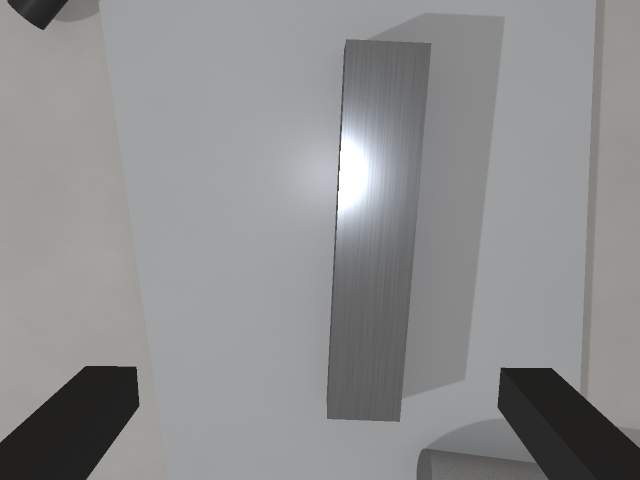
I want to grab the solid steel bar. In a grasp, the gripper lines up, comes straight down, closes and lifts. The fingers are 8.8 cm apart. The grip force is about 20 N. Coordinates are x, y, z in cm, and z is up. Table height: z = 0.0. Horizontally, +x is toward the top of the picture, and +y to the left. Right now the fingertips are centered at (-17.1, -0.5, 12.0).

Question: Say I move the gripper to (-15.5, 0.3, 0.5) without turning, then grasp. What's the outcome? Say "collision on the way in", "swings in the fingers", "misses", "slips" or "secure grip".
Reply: collision on the way in

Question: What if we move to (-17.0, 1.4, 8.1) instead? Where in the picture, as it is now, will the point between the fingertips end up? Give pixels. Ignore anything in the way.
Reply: (263, 322)

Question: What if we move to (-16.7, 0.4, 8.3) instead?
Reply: (290, 318)

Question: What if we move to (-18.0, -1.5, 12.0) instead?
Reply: (358, 419)
